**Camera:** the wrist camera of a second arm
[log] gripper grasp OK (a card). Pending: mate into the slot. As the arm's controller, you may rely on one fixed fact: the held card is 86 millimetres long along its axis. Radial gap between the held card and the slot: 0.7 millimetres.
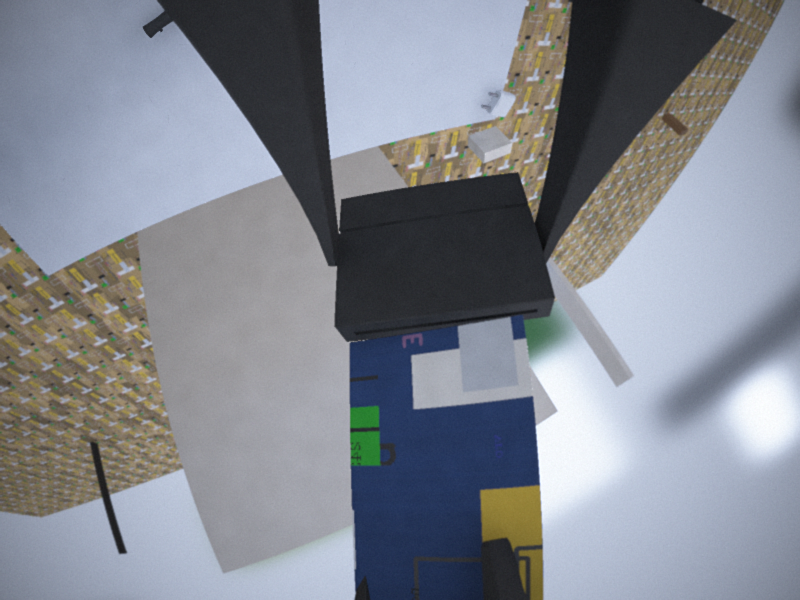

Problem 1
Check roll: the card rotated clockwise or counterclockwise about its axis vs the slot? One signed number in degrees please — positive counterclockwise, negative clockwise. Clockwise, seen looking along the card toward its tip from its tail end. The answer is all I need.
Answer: 12

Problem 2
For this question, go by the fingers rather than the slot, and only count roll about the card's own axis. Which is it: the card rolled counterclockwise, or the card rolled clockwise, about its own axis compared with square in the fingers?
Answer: Clockwise

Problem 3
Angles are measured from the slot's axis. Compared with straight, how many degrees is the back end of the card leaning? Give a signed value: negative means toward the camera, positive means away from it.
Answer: +7°

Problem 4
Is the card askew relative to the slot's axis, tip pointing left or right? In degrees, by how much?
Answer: Right, 1°
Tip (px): (431, 330)
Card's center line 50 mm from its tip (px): (440, 504)
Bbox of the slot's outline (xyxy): [354, 308, 537, 335]
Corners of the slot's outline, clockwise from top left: (354, 332), (537, 308), (536, 312), (356, 335)
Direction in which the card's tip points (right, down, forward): [-0.03, -0.93, 0.37]
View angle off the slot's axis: 64°
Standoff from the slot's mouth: 1.9 mm
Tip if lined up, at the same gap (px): (446, 328)
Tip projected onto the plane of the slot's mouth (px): (430, 324)
